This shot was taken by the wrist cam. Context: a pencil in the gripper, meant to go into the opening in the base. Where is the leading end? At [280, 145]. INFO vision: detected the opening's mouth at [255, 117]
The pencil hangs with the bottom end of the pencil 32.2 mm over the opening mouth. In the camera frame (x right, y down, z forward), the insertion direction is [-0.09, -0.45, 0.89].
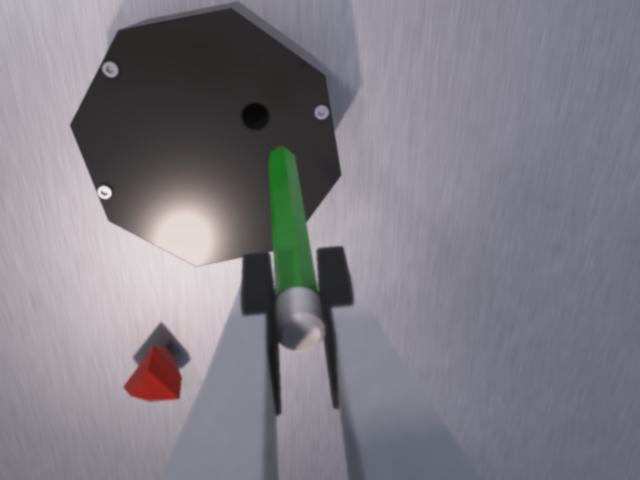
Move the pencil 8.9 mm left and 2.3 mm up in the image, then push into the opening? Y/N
No. Swing the pencil's tail end 3° up in the image, pivoting on its leading end. Then make that move, and slide it straight in.

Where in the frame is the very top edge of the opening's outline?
[254, 103]

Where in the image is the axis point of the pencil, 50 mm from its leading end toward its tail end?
[287, 211]

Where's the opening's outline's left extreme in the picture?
[242, 117]

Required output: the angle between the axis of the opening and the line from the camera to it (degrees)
14°

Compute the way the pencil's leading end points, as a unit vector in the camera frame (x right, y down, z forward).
[-0.10, -0.50, 0.86]

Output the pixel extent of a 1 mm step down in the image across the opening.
2.5

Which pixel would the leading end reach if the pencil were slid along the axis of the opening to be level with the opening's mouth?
[278, 122]

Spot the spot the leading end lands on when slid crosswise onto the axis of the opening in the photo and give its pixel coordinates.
[253, 140]
